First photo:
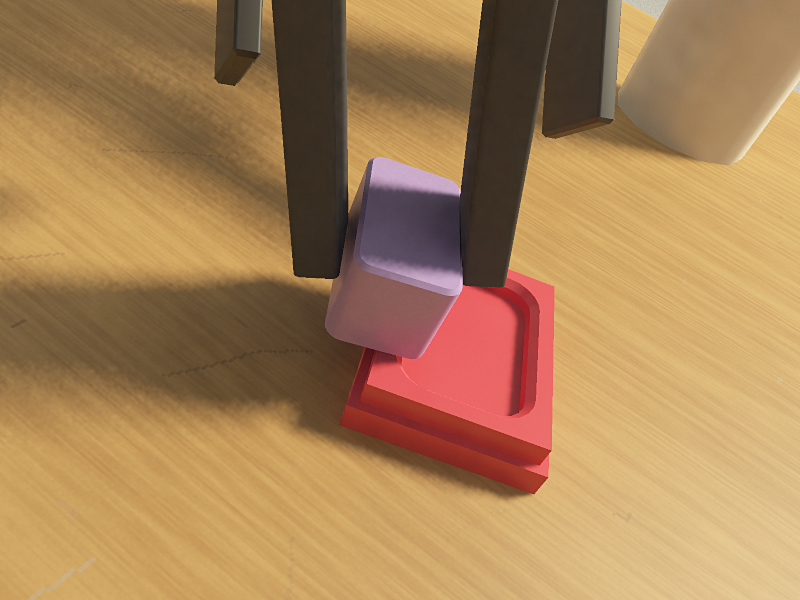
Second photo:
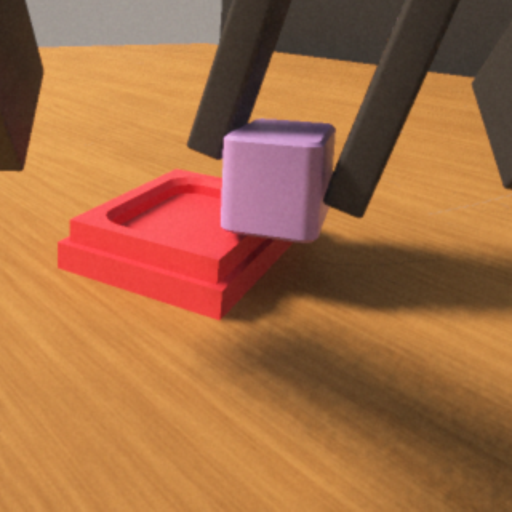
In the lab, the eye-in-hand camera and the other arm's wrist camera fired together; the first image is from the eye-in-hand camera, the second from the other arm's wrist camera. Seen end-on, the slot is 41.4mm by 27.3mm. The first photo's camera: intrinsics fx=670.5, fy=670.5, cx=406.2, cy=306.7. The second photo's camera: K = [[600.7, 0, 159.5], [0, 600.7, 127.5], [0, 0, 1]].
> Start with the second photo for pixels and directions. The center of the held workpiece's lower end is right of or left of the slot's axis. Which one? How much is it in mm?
right, 21 mm
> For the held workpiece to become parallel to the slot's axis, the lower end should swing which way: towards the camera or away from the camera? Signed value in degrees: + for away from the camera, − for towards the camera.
+4
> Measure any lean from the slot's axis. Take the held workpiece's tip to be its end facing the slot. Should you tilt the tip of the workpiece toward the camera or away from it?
away
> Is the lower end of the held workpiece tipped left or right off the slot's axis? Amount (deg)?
right, 1°
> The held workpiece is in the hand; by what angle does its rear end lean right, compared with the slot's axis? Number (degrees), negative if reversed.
-1
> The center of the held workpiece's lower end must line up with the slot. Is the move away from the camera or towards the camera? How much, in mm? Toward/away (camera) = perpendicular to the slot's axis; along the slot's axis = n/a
away, 8 mm
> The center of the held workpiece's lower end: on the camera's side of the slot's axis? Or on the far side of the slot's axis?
camera's side
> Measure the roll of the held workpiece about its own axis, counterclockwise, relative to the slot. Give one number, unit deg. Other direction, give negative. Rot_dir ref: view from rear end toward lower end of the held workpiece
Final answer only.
+9
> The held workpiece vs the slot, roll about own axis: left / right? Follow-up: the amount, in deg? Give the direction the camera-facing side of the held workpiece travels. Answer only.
right, 9°
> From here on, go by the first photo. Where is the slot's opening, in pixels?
(474, 328)
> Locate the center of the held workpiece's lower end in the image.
(379, 289)
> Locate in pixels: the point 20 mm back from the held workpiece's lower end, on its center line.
(411, 222)
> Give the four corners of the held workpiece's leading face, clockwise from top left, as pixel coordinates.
(345, 227), (423, 251), (418, 361), (326, 336)
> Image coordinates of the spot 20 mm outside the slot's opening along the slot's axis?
(511, 261)
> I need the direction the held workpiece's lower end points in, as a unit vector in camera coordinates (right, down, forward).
[-0.34, 0.64, 0.69]
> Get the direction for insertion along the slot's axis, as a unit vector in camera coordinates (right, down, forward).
[-0.31, 0.69, 0.65]
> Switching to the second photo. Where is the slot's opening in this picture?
(193, 205)
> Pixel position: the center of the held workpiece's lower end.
(279, 217)
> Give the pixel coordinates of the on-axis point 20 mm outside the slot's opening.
(197, 128)
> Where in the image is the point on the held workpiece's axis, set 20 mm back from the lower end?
(283, 134)
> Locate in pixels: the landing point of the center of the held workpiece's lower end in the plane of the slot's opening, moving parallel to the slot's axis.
(278, 223)
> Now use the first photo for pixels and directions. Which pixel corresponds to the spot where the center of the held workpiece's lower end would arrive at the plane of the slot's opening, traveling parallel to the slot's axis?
(377, 294)
